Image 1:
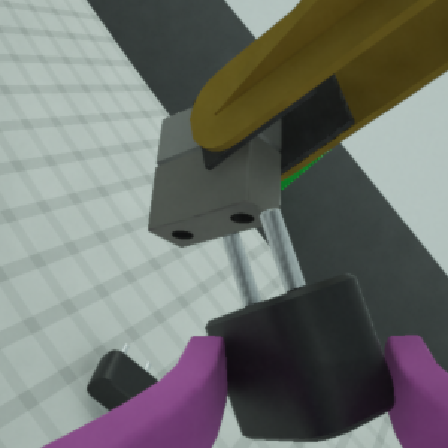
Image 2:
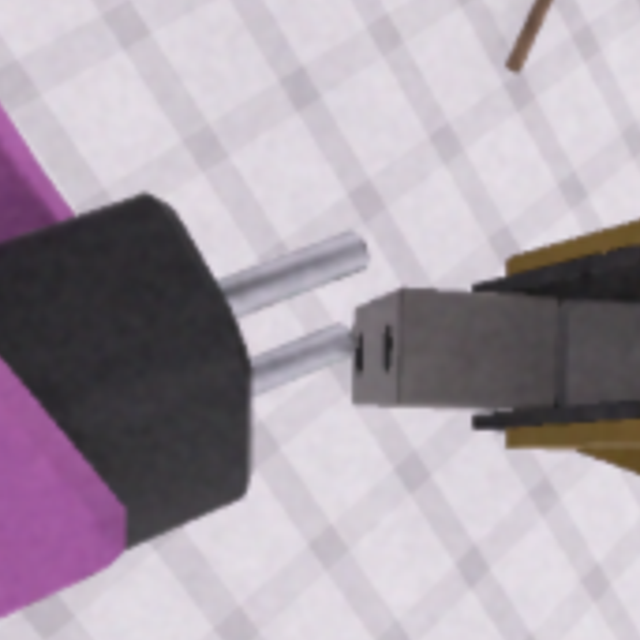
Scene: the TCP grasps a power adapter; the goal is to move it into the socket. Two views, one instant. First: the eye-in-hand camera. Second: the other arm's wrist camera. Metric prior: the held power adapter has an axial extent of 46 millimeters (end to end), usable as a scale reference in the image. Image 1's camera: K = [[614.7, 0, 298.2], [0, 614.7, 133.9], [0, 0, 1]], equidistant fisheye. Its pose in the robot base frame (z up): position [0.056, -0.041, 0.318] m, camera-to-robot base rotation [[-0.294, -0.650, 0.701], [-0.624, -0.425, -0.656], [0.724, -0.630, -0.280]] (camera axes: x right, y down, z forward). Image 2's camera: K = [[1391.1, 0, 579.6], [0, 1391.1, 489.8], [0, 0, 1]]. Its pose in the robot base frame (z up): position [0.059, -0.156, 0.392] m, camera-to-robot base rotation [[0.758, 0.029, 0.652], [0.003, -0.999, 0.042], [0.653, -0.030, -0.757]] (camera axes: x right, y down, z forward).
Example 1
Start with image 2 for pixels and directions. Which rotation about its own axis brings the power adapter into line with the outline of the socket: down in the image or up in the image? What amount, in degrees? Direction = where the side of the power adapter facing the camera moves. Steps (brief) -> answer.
Across its tip, its midline runs from (346, 280) to (364, 310)
Matched to the socket, that would run from (348, 277) to (362, 313)
So it's rolled about 27° up in the image
Answer: down, 27°
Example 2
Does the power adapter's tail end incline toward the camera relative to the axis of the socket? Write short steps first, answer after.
If it were straight, the power adapter would be seen about 81° from end-on
It's seen about 73° from end-on
Its tail end leans 81 - 73 = 8° toward the camera, so its tip points away from the camera
Answer: yes
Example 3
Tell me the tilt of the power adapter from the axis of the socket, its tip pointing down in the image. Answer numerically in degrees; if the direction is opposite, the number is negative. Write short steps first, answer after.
Tip at (355, 295)
30 mm back along its center line: (90, 399)
If it were straight, that would be at (63, 277)
The difference has a component of 120.2 px down in the image
At about 9.86 px/mm, that's 120.2 / 9.86 = 12.2 mm
Its tail end leans asin(12.2 / 30) = 24° that way, so its tip points up in the image
Answer: -24
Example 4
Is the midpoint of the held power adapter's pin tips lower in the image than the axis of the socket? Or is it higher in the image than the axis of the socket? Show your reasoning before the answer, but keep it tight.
Tip at (355, 295), socket at (372, 351)
Gap along the axis ≈ 4.8 mm
Pushed straight in, it lands at (398, 297)
Its miss has a component of 54.7 px up in the image
Scale that way ≈ 8.69 px/mm
Offset = 54.7 / 8.69 = 6.3 mm
Answer: higher
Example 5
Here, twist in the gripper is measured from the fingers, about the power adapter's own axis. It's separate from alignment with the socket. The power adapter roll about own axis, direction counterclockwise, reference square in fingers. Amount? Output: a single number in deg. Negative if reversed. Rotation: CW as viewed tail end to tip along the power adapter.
-32
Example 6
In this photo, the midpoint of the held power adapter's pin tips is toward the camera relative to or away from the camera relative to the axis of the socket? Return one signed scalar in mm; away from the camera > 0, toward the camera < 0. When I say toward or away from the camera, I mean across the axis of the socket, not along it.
-15.1
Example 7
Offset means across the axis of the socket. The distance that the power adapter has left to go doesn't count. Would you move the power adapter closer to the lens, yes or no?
No
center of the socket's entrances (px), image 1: (211, 227)
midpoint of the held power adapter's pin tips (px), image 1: (248, 223)
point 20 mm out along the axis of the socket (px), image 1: (206, 306)
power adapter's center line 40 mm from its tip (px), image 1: (308, 398)
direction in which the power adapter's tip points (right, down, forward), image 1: [-0.32, -0.91, 0.25]
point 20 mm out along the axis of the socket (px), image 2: (202, 343)
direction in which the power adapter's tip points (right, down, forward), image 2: [0.83, -0.41, 0.38]
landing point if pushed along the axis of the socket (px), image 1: (249, 203)
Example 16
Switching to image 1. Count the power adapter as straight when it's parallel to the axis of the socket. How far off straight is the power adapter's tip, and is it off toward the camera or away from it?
15°, toward the camera
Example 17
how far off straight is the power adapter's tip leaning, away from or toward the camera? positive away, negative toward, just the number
-15°
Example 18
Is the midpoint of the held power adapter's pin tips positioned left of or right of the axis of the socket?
right
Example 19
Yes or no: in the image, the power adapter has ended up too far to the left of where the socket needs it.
No
